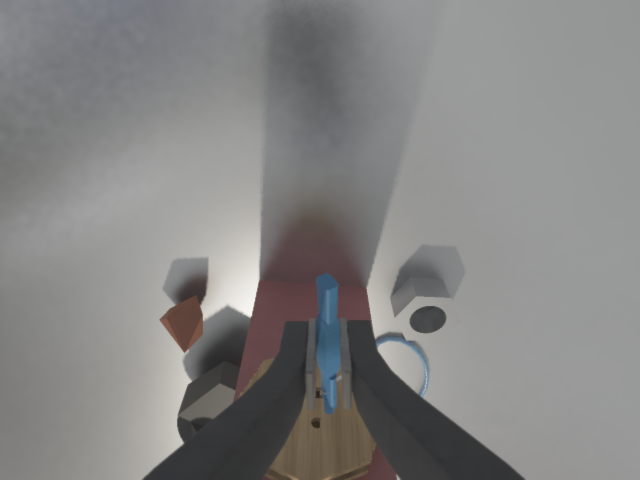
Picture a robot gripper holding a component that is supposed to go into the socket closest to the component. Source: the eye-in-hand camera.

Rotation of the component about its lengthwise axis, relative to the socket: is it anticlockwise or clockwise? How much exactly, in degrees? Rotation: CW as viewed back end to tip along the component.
Anticlockwise, 31.5°
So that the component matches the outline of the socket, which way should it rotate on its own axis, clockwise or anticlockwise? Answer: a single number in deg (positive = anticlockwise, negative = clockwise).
-31.5
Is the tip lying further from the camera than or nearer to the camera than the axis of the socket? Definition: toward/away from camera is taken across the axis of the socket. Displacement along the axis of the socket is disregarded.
Nearer
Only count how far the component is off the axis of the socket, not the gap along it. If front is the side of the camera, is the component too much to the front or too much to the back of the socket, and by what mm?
Too much to the front, 2 mm.
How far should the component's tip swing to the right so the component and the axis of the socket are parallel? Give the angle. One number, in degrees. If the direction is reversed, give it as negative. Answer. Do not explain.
-5.2
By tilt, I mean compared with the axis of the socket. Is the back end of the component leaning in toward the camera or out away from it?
toward
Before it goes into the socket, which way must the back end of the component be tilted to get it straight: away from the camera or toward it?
The back end must be tilted 6.5° away from the camera.
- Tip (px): [329, 409]
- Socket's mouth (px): [317, 422]
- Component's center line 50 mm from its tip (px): [327, 309]
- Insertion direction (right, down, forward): [-0.09, 0.87, 0.49]
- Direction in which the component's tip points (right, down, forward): [0.02, 0.81, 0.58]
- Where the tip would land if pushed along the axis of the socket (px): [326, 430]
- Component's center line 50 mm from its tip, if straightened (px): [345, 297]
